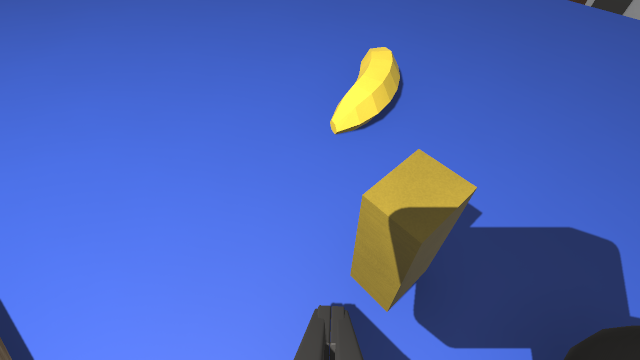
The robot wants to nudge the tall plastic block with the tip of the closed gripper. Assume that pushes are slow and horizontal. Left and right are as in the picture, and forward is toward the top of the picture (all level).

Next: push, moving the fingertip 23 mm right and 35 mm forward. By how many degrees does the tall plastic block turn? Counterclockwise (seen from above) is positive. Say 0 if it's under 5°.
-33

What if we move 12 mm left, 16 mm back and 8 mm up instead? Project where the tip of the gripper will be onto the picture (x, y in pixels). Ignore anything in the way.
(304, 359)

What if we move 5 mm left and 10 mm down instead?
(320, 330)

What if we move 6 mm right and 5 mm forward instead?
(342, 315)
